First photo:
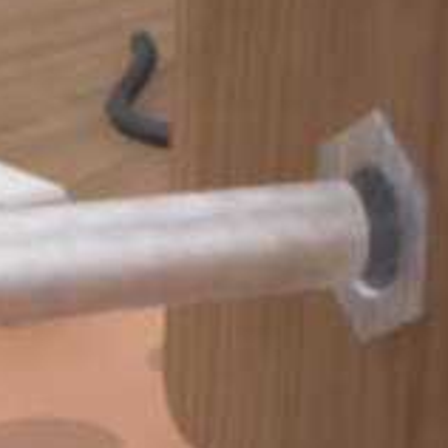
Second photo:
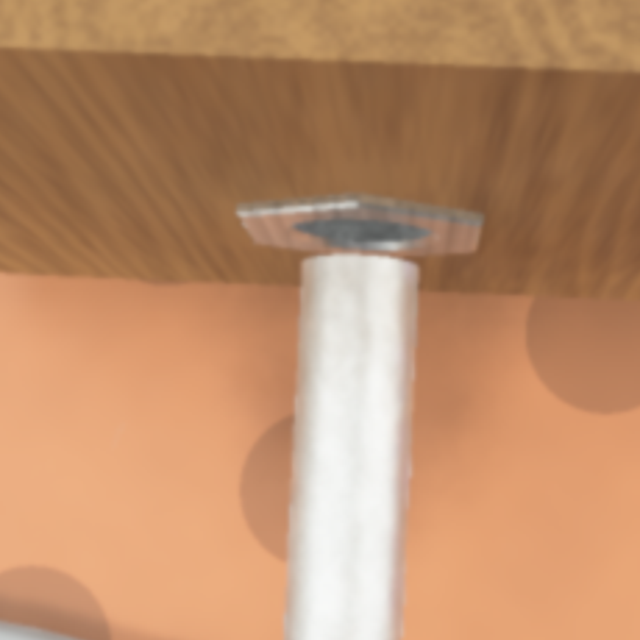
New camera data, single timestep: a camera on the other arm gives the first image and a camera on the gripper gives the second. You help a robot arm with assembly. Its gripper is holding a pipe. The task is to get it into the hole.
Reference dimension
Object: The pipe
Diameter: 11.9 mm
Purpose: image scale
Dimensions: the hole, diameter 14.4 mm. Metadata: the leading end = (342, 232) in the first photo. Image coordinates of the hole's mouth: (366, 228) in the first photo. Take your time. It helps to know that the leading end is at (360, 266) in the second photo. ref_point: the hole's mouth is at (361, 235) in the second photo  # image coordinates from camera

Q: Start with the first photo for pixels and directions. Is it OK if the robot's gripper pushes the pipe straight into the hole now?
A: Yes. It's lined up and straight, so guide it straight in.
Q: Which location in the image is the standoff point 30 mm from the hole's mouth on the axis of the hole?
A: (122, 255)
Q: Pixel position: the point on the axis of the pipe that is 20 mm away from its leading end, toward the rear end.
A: (181, 248)
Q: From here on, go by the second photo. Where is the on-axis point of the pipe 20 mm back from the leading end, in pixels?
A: (351, 462)
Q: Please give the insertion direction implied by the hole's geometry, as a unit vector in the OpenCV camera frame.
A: [0.04, -1.00, 0.09]
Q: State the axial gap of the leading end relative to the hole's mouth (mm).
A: 3.2
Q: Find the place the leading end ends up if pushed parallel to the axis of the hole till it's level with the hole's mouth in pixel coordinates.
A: (361, 235)
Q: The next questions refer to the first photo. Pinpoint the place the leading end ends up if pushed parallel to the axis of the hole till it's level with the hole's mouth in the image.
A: (366, 229)
